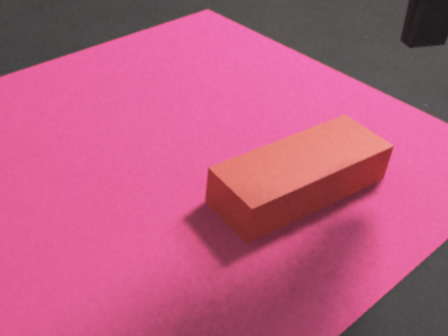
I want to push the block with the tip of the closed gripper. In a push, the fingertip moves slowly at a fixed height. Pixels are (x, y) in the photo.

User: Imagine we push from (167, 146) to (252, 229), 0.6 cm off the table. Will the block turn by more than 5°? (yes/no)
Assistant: yes
